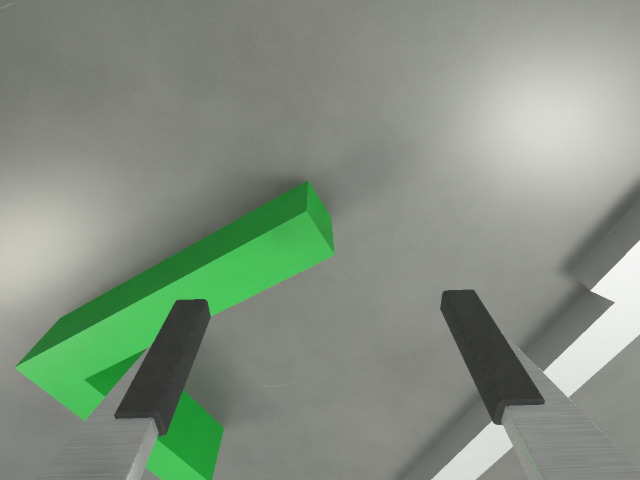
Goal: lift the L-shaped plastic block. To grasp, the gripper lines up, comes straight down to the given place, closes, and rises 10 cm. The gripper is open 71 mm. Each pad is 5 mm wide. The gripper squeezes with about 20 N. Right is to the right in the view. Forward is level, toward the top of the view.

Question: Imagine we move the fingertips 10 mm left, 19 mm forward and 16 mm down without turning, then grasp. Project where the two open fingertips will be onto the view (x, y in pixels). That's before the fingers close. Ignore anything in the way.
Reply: (183, 231) and (405, 222)

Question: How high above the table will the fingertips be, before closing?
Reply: 40 mm

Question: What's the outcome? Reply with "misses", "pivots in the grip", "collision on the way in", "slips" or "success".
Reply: misses

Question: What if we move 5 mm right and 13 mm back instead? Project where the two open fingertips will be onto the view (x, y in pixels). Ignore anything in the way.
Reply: (229, 340) and (448, 332)
